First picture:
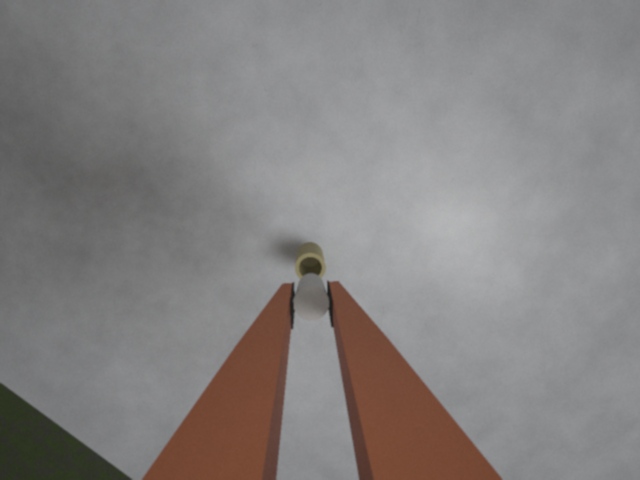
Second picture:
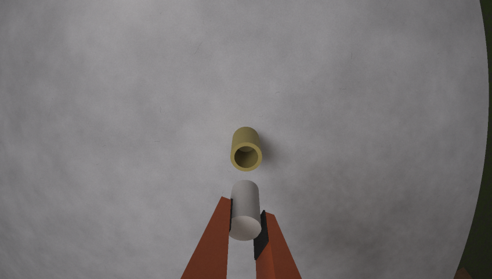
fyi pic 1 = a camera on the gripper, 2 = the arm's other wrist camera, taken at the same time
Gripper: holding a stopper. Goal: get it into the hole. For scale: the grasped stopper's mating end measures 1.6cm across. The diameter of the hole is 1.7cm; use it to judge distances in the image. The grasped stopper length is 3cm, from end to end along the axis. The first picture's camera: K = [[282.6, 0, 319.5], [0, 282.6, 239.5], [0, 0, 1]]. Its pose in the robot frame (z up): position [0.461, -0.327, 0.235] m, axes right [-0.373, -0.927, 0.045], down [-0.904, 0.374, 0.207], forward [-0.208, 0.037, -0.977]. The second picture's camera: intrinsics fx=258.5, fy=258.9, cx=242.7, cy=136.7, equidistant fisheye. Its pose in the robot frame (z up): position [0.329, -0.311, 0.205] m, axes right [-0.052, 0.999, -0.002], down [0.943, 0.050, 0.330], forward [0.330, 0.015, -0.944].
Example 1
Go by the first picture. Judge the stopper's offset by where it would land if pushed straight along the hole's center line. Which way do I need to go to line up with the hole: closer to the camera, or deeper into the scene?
Deeper into the scene.

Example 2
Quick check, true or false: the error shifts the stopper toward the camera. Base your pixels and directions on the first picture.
True

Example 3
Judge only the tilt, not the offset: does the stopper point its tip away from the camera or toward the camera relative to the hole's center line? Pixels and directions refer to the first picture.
Away

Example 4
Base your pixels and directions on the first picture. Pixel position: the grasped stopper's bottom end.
(310, 286)

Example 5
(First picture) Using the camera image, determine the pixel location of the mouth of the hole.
(310, 268)

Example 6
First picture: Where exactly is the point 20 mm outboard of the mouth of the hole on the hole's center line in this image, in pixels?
(310, 277)

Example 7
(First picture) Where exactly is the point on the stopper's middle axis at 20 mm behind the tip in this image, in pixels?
(311, 296)

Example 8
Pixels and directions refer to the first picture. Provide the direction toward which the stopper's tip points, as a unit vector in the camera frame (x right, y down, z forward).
[-0.04, -0.10, 0.99]

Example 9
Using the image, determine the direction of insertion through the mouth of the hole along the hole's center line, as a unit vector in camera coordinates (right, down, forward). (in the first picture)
[-0.04, -0.21, 0.98]

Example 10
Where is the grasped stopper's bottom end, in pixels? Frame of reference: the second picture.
(245, 190)

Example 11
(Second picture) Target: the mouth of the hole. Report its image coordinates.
(246, 157)

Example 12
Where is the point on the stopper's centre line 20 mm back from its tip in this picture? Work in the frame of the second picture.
(244, 214)

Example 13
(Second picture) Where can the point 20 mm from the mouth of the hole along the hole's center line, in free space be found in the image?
(246, 169)

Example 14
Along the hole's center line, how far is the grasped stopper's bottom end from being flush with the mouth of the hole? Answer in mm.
42.2 mm

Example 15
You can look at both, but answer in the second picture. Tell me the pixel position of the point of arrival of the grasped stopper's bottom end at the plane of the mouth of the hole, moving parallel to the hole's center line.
(244, 160)

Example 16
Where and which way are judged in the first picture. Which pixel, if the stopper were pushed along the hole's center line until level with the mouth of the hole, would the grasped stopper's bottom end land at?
(310, 264)
